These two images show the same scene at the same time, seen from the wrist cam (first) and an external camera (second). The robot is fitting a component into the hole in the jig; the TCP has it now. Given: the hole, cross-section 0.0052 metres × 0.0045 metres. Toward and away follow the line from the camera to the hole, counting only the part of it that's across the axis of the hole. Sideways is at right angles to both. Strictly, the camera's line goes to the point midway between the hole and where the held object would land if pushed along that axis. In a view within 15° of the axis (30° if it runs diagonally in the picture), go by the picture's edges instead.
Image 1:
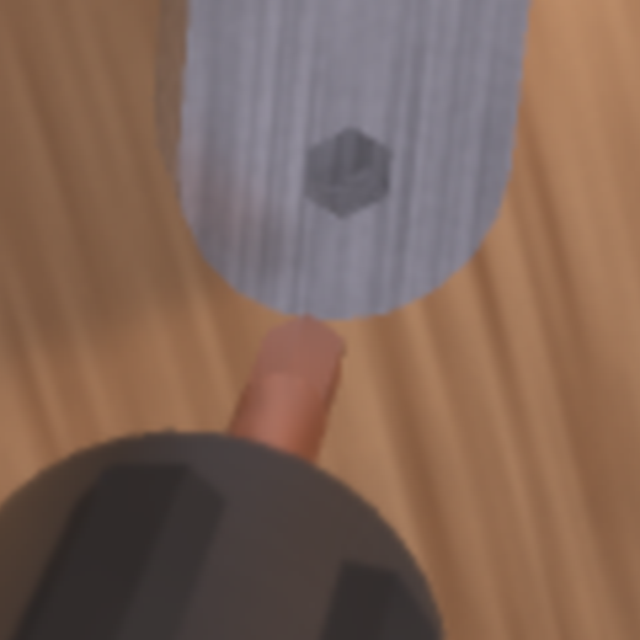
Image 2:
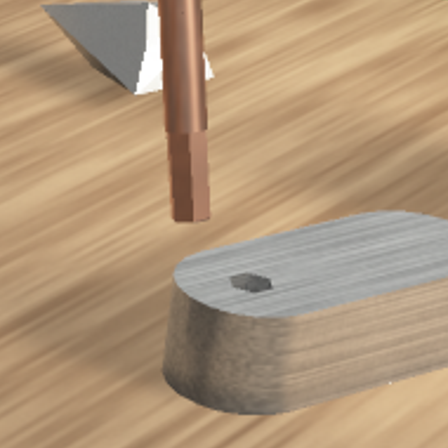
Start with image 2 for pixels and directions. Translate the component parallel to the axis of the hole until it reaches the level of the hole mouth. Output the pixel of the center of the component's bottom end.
[183, 285]
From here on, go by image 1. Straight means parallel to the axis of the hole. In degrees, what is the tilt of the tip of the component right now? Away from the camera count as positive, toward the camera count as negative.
+8°
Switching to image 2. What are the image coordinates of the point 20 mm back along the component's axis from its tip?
[181, 37]
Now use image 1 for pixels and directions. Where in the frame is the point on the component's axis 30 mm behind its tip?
[228, 568]
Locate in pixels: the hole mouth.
[347, 172]
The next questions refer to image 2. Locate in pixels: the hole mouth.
[251, 282]
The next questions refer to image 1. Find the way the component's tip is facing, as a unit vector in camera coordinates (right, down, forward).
[0.25, -0.41, 0.88]
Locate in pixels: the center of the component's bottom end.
[304, 353]
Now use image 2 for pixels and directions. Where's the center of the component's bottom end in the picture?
[190, 219]
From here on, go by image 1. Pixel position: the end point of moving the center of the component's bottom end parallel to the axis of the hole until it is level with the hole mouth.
[282, 302]
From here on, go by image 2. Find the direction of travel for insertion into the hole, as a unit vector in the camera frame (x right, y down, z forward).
[-0.04, 0.87, 0.48]
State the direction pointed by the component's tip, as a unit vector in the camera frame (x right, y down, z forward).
[0.09, 0.96, 0.27]
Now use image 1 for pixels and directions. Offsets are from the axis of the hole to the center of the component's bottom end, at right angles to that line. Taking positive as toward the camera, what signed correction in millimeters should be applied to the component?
+5.1 mm
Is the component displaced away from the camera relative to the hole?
Yes
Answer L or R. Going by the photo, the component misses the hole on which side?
L
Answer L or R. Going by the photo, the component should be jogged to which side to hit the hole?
R
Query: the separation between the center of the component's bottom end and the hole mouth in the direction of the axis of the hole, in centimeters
0.80 cm
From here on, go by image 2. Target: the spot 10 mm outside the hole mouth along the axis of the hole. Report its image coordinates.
[262, 201]
